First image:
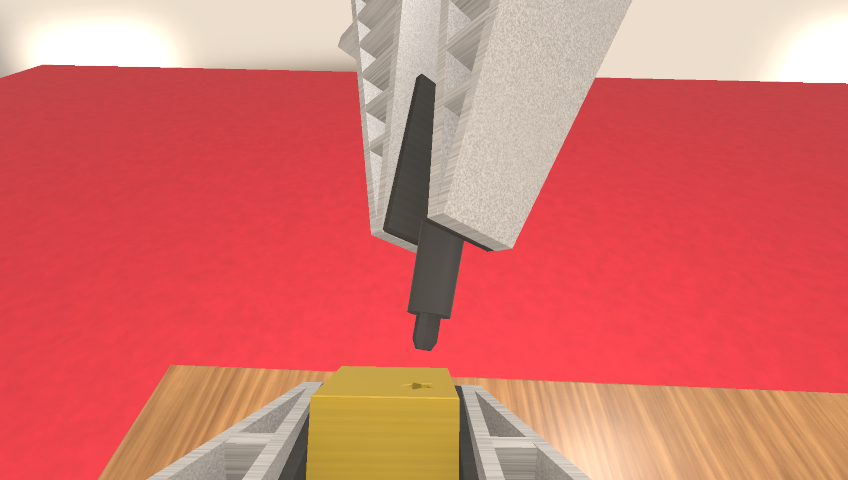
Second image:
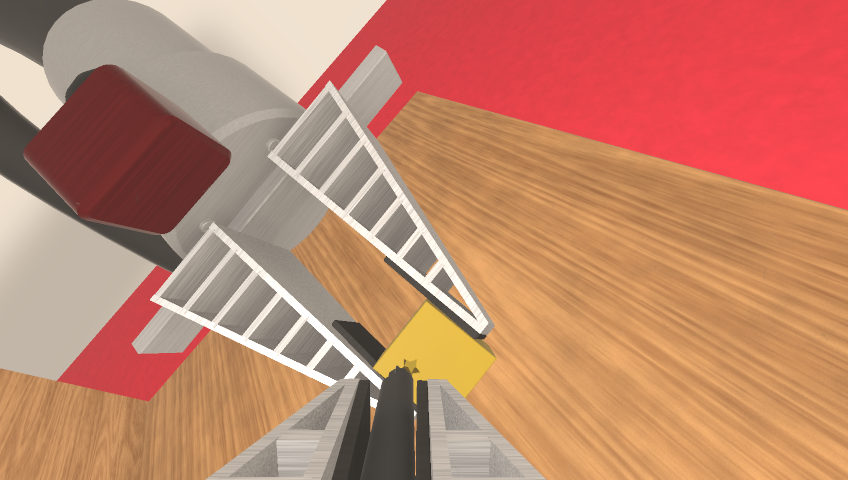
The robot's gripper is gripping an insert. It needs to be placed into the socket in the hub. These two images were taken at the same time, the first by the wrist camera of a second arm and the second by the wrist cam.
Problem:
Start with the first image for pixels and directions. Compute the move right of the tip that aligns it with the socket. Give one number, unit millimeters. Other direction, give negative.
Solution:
-0.6
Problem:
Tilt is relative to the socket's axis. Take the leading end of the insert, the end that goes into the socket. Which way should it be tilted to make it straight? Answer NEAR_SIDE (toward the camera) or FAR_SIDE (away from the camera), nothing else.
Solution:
FAR_SIDE
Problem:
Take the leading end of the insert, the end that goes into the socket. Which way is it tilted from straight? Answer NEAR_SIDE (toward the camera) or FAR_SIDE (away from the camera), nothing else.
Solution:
NEAR_SIDE
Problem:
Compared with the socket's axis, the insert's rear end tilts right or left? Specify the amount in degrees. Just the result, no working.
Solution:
right, 9 deg
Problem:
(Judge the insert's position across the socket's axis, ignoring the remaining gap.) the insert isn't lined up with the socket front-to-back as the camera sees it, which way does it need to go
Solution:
back, away from the camera
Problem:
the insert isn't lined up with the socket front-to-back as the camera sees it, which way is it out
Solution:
forward, toward the camera
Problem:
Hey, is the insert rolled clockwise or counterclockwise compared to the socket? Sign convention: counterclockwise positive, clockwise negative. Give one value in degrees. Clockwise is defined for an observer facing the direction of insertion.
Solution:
-24
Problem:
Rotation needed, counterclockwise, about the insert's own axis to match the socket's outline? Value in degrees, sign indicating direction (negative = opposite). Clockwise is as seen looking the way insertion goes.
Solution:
+24
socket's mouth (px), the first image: [418, 385]
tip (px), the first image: [422, 349]
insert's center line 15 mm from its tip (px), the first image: [437, 263]
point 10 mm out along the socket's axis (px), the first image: [419, 325]
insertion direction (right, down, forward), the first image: [-0.02, 0.99, -0.13]
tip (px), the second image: [398, 370]
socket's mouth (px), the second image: [409, 368]
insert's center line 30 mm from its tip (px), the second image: [389, 461]
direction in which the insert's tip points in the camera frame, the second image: [-0.01, -0.18, 0.98]
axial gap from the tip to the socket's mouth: 6.2 mm
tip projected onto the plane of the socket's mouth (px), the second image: [401, 363]
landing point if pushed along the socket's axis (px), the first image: [421, 388]
